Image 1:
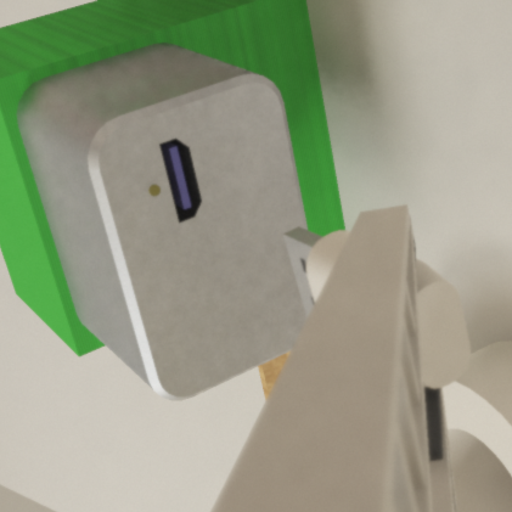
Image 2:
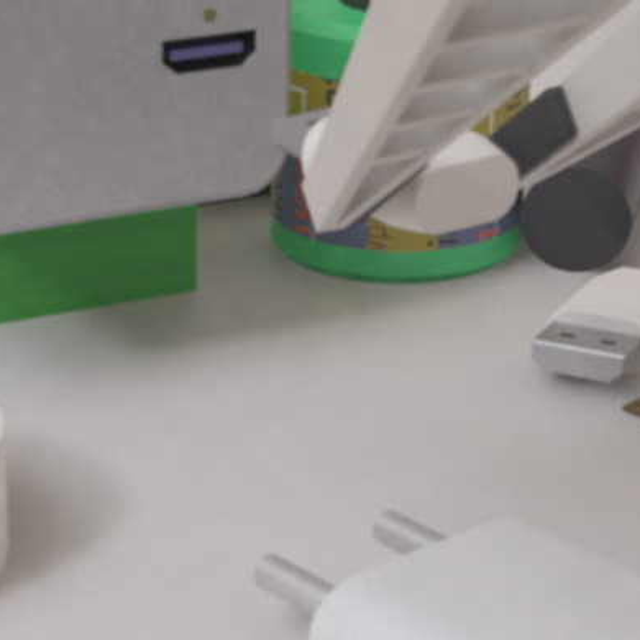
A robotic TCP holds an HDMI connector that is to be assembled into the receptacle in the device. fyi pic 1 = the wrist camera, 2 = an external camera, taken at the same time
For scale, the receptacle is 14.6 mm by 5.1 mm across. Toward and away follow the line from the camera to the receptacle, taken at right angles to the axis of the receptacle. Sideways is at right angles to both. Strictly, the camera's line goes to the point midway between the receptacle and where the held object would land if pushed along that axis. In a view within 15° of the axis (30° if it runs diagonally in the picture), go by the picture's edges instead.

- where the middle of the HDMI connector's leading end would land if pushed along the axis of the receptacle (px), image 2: (184, 55)
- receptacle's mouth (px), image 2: (208, 52)
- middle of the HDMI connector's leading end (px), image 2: (318, 126)
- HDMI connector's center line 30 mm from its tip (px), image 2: (459, 190)
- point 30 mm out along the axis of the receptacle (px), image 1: (270, 228)
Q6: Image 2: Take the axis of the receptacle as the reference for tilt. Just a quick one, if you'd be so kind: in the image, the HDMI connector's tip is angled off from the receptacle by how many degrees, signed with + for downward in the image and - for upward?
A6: +2°
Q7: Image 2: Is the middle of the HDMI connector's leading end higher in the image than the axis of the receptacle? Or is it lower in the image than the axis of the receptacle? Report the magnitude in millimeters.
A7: lower, 1.9 mm
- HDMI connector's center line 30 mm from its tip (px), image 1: (432, 331)
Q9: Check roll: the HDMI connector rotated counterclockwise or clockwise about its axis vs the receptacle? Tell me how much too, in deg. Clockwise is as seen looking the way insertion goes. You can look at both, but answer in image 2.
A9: counterclockwise, 3°
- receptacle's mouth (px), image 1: (182, 179)
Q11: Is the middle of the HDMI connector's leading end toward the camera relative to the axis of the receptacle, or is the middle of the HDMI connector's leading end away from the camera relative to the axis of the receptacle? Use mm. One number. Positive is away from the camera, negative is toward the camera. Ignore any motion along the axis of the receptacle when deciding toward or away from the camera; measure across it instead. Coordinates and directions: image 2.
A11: -3.3
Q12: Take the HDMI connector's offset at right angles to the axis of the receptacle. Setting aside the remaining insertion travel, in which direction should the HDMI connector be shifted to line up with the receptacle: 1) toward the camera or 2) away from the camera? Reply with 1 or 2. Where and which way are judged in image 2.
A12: 2
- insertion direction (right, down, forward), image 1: [-0.57, -0.32, 0.76]
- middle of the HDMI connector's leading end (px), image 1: (307, 270)
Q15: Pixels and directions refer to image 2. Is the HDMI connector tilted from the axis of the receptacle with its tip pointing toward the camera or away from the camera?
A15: toward
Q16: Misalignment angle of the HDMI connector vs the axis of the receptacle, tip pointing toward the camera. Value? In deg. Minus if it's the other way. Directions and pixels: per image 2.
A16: 3
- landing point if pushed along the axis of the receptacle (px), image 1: (187, 199)
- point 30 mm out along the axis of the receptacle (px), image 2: (310, 105)
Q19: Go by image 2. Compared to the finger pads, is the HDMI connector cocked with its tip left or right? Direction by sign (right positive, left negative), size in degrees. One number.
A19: -4
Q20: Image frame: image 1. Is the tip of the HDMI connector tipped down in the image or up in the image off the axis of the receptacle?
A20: down
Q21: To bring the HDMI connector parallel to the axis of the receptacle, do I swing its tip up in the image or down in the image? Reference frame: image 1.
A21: up
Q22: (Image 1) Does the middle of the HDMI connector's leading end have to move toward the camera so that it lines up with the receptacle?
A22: yes
